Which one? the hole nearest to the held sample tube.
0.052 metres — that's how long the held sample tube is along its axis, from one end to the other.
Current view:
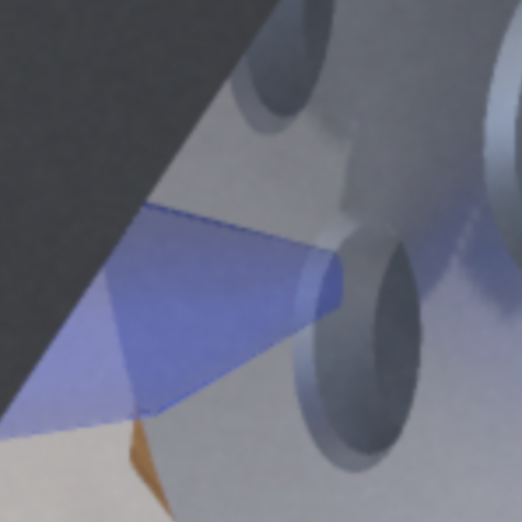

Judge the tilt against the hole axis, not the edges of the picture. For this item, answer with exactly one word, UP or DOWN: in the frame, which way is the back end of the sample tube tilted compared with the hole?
DOWN
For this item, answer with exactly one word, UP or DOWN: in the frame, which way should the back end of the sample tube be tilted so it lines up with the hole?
UP
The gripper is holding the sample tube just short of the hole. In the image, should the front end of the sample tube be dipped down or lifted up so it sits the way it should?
down
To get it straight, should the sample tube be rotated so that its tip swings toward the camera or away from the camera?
Away from the camera
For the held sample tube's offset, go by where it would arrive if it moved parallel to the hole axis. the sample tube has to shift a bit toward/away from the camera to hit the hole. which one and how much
away, 2.0 mm
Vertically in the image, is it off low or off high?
High
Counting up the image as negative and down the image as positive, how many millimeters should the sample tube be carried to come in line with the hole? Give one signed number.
+3.7 mm
